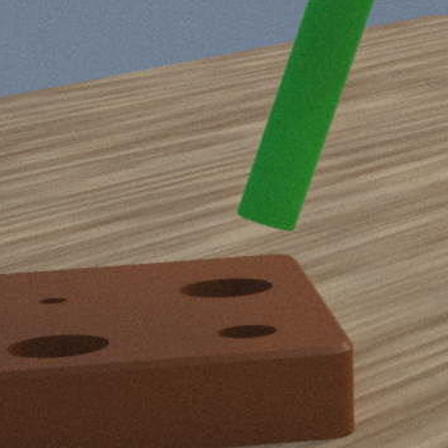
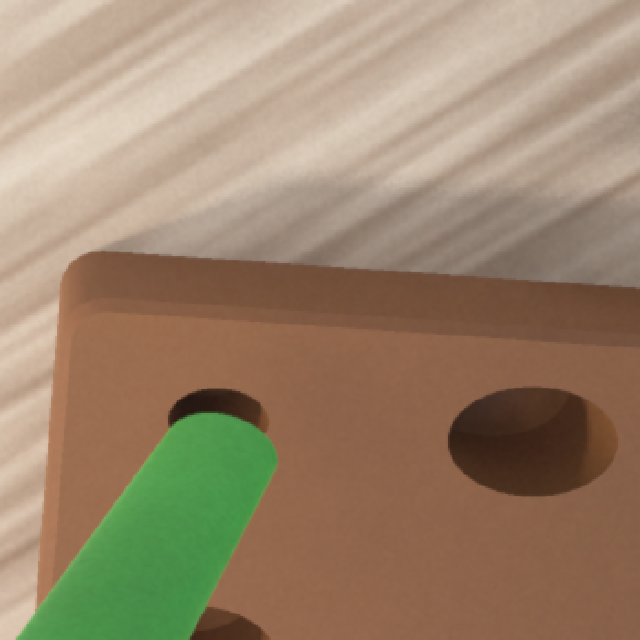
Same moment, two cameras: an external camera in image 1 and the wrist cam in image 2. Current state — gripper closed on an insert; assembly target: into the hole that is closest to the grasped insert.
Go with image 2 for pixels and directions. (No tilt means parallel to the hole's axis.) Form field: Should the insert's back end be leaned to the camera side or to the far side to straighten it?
The back end should be leaned 8° to the far side.

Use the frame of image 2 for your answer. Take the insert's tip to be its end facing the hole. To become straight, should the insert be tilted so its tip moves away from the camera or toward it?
It should be tilted so its tip moves toward the camera.

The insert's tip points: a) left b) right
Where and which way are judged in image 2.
b

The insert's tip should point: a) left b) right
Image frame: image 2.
a

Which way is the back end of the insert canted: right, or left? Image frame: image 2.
It's canted left.

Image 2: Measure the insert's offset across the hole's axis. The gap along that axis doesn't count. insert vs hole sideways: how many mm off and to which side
1 mm, left

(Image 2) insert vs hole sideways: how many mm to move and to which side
1 mm, right

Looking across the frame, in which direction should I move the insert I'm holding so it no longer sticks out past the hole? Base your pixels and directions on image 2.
To the right.

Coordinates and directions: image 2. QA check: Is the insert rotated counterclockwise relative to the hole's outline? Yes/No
Yes

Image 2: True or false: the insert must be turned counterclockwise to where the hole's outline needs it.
False

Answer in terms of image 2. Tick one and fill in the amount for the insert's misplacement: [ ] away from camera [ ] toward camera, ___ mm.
Toward camera, 9 mm

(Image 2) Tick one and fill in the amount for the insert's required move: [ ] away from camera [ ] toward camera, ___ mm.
Away from camera, 9 mm
